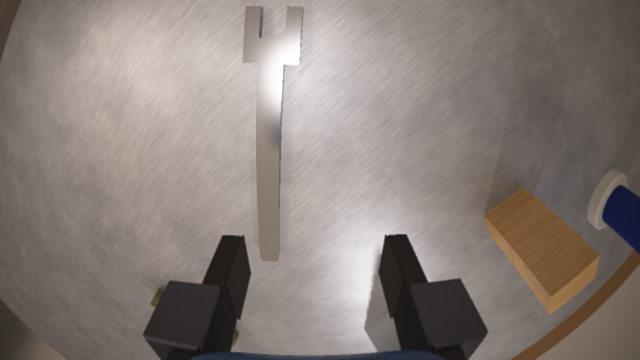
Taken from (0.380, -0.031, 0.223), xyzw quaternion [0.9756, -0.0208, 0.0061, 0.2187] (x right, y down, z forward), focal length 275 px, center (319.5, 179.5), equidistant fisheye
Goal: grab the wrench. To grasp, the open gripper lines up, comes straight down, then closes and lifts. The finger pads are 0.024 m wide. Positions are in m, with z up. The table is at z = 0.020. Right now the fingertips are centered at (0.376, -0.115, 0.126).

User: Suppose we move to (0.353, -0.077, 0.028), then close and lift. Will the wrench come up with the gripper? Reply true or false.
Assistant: true

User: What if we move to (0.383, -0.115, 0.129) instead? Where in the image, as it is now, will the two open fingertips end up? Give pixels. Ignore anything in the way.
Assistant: (261, 260) and (397, 258)

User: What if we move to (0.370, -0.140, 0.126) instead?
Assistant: (246, 289) and (365, 289)

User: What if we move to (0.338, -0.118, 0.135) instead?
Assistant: (172, 269) and (299, 277)

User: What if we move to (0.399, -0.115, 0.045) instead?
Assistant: (302, 179) and (388, 179)

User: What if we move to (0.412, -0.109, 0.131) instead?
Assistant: (324, 250) and (456, 243)

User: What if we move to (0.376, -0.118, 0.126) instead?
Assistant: (248, 259) and (380, 258)

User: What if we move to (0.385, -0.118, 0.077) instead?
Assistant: (278, 206) and (379, 206)

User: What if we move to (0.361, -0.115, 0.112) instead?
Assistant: (226, 238) and (347, 239)
